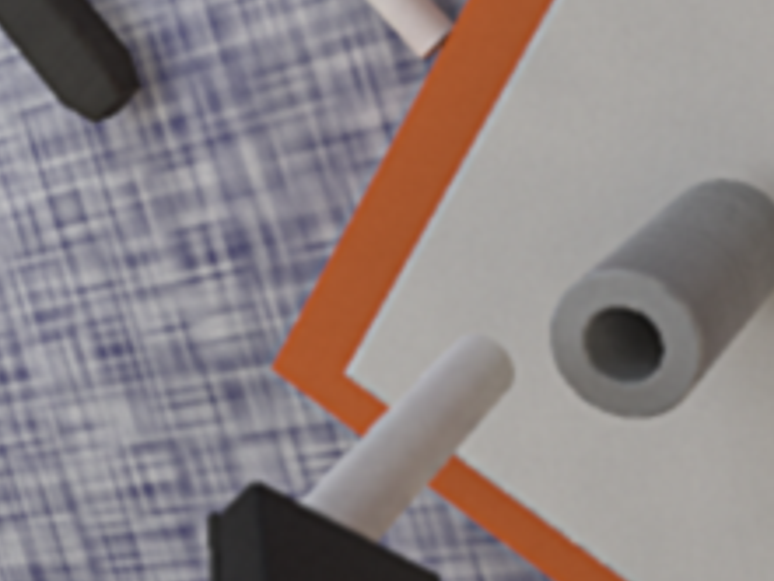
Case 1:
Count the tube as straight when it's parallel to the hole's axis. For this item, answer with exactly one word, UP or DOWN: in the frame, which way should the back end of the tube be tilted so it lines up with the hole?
UP
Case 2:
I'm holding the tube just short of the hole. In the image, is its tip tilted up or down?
Up
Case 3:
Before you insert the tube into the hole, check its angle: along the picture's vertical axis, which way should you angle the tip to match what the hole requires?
Down
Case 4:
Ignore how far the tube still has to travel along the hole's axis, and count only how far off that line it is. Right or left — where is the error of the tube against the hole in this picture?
Left
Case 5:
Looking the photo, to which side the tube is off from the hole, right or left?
Left
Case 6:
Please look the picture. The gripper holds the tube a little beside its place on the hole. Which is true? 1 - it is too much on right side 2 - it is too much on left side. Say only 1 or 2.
2
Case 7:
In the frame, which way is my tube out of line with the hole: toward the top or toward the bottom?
bottom
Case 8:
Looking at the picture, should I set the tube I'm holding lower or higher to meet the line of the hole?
higher
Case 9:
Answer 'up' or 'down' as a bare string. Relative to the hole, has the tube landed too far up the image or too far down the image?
down
